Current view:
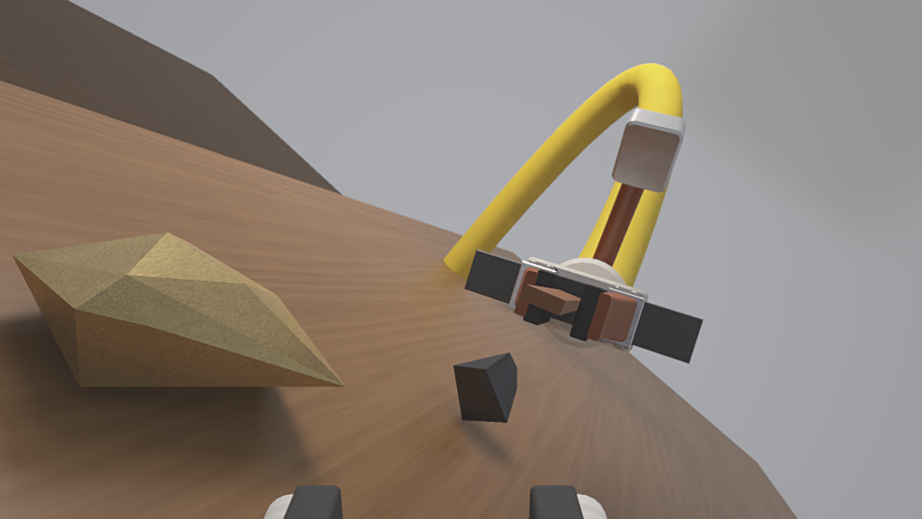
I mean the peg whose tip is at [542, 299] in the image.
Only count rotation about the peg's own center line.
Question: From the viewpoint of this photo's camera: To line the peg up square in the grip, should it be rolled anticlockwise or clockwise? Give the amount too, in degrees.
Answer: anticlockwise, 5°
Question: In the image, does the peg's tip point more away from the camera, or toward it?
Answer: toward
